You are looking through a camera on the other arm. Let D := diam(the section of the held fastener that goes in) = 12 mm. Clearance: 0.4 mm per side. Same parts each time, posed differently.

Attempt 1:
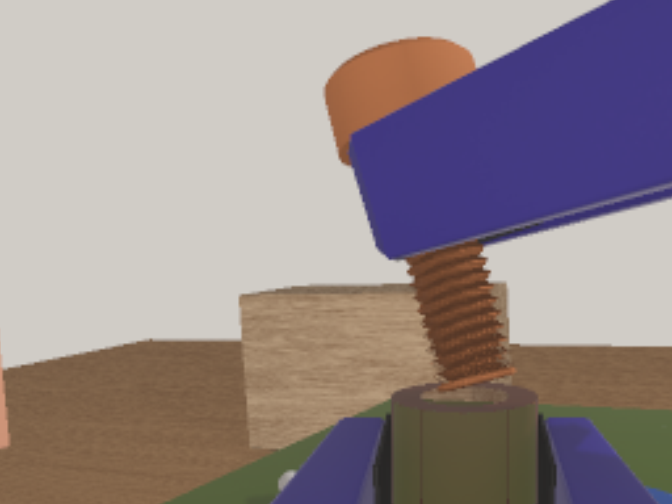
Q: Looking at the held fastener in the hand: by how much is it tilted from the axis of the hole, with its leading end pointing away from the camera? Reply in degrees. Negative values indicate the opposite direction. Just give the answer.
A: -13
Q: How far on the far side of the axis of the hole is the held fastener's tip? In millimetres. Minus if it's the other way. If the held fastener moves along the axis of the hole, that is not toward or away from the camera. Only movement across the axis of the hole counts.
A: -1
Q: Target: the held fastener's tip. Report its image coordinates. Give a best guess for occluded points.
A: [477, 383]

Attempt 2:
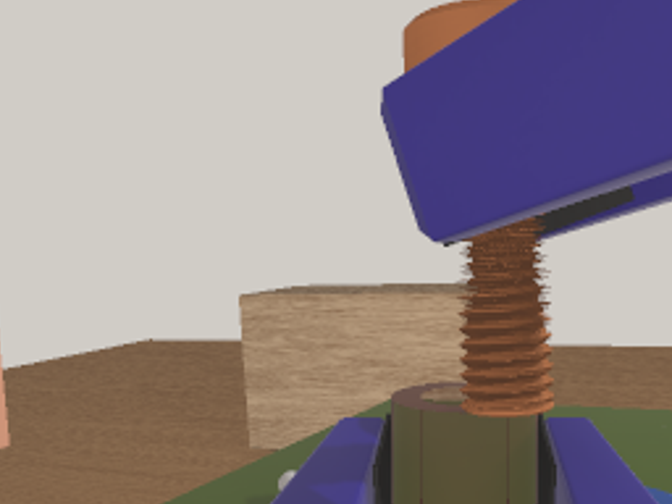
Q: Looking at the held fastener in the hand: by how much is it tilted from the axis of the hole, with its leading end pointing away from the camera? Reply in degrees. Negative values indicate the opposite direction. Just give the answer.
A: -2
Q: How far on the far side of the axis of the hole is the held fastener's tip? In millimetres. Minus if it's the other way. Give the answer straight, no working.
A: -14
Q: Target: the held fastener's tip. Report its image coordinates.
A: [507, 408]

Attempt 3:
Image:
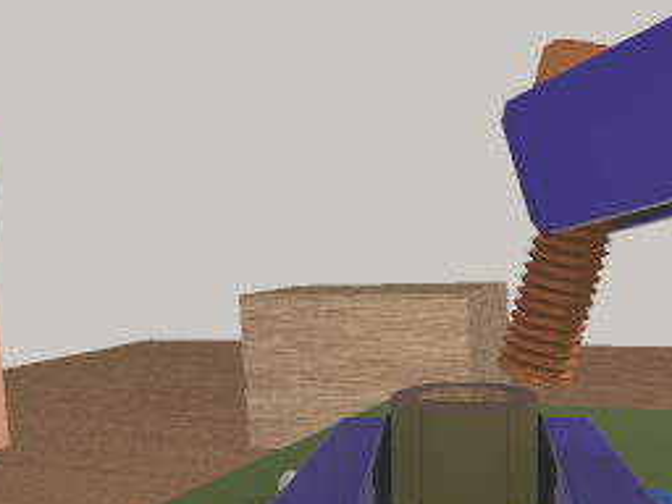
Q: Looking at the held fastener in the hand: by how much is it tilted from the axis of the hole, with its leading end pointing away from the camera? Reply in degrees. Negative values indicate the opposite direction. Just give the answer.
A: 6
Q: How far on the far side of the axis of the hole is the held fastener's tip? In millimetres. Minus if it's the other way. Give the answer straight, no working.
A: 9
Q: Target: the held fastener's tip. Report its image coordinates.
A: [532, 373]

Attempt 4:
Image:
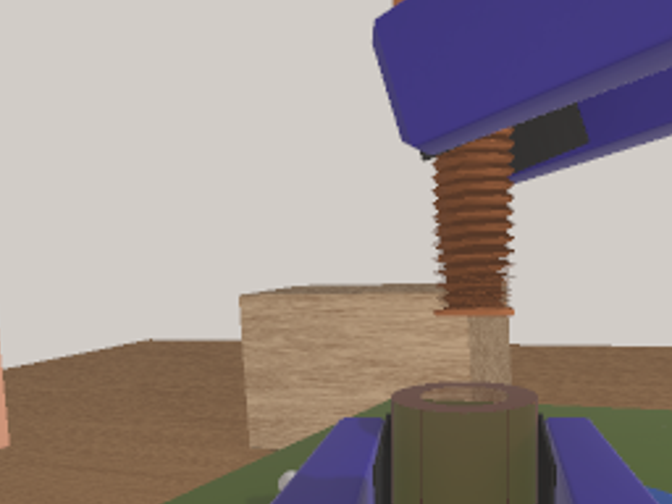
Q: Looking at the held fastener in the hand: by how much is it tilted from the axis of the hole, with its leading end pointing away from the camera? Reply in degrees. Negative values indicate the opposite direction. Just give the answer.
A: -6
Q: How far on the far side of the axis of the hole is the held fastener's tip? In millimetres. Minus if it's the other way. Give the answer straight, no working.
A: 1
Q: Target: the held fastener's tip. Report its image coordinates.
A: [474, 316]
